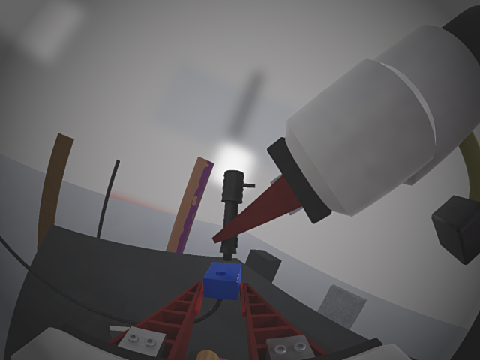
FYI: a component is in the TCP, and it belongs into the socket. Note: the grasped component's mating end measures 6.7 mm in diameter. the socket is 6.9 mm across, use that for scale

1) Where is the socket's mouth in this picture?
(220, 273)
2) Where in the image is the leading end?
(227, 260)
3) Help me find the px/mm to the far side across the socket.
0.6
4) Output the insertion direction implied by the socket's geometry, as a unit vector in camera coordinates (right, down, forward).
[-0.02, 1.00, -0.02]
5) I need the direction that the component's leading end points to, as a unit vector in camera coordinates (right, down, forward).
[-0.07, 0.96, -0.27]
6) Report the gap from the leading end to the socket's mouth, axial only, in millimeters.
6
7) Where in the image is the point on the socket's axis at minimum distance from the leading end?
(220, 265)
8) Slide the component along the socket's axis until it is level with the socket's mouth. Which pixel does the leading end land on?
(227, 267)
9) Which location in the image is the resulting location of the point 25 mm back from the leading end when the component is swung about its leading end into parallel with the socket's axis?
(227, 228)
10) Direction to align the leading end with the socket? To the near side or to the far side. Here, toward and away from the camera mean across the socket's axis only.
Near side
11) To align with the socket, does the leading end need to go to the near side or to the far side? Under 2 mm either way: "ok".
Near side
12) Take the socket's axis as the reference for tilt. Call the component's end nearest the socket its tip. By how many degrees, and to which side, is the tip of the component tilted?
4° to the left
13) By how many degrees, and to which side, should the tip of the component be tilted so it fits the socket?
4° to the right
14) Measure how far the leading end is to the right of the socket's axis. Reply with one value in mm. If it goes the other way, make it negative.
5
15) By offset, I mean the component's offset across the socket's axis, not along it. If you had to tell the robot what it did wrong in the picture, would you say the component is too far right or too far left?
I'd say it's too far right.
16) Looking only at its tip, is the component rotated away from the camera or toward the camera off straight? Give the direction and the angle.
Toward the camera, 14°
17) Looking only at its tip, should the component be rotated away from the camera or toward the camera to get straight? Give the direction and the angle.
Away from the camera, 14°
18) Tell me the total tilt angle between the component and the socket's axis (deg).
15
